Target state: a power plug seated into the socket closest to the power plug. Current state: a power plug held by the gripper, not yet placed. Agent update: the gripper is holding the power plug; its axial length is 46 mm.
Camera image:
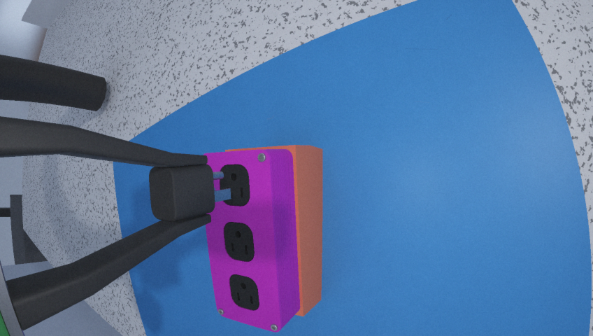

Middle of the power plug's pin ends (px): (222, 184)
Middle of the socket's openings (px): (233, 185)
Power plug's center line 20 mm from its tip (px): (198, 188)
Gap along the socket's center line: 27.6 mm
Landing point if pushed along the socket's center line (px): (247, 180)
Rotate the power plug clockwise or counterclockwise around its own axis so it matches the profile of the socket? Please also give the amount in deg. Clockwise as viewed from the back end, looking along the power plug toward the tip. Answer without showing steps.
1 degree counterclockwise
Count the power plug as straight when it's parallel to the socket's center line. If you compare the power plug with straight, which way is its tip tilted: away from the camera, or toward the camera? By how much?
Toward the camera, 2 degrees
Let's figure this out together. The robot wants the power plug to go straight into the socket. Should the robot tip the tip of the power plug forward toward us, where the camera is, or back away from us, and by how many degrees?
Back away from us, 2 degrees.
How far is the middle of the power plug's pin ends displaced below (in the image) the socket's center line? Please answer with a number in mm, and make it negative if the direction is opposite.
-1.8
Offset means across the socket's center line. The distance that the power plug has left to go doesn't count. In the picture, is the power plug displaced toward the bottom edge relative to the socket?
No
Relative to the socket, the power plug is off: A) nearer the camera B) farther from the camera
A
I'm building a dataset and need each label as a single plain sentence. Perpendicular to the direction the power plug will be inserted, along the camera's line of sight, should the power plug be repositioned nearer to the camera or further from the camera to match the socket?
It should be repositioned further from the camera.
